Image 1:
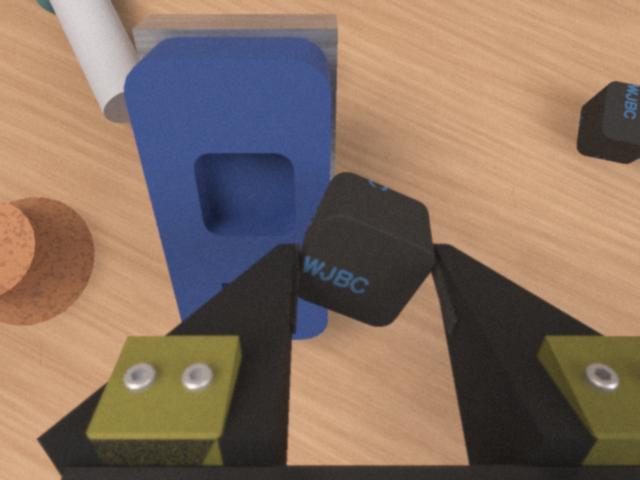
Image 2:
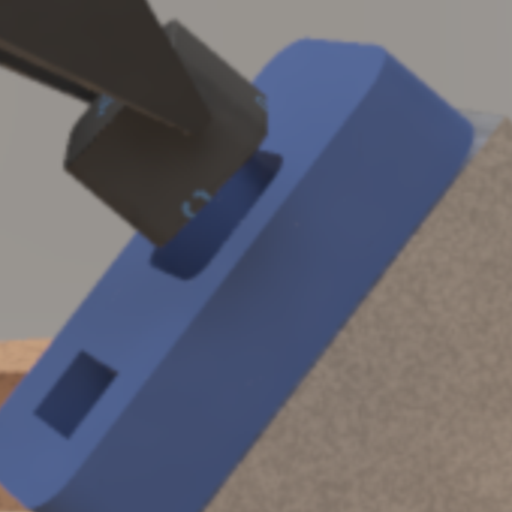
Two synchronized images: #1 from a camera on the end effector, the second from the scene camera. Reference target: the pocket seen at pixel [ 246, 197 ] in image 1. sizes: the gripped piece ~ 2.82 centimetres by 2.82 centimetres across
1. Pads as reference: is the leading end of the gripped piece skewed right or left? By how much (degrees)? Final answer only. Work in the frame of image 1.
Right, 7 degrees

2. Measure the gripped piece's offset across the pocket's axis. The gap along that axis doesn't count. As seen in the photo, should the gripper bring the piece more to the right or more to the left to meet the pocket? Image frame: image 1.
It should bring it more to the left.

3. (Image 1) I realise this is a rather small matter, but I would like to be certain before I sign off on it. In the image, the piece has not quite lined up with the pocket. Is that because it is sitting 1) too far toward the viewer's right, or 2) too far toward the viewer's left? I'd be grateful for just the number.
1

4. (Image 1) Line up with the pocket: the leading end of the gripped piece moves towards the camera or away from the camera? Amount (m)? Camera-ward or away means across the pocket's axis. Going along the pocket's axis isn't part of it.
Away, 0.0030 m

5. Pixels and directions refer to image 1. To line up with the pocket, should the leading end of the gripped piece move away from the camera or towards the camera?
Away

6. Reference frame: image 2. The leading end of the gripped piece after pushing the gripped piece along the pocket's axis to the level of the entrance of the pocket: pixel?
[285, 230]

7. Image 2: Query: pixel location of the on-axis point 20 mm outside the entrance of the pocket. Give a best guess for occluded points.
[135, 146]

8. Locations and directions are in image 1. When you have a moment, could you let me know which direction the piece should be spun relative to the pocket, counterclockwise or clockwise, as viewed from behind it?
Counterclockwise

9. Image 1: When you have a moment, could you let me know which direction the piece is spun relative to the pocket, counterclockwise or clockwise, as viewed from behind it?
Clockwise

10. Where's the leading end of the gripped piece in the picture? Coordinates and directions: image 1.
[364, 227]

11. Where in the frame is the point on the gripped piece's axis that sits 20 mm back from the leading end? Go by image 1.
[360, 272]

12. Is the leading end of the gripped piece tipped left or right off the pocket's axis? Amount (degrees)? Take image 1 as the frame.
Right, 7 degrees

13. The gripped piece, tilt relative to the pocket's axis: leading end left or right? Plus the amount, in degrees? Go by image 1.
Right, 7 degrees

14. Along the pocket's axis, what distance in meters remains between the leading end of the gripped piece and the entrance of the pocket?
0.0169 m

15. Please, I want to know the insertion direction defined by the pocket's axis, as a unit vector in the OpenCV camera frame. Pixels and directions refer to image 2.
[0.77, 0.62, 0.17]

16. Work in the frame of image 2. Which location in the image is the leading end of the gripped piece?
[212, 171]

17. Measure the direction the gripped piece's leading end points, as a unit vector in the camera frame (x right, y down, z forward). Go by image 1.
[0.12, -0.58, 0.81]

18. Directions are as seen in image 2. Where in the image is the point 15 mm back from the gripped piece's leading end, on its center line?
[146, 115]

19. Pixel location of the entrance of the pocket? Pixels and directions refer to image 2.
[214, 211]

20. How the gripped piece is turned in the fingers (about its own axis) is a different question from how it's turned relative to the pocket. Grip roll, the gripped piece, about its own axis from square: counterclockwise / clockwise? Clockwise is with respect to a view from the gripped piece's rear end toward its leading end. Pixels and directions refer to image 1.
Clockwise

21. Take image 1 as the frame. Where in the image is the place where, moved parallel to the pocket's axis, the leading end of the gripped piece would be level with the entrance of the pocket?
[359, 195]

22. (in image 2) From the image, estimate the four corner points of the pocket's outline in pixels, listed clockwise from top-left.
[234, 143], [291, 156], [193, 284], [142, 263]

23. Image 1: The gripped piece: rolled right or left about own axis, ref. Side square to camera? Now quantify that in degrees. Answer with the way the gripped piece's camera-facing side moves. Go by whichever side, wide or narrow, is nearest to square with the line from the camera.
Right, 22 degrees
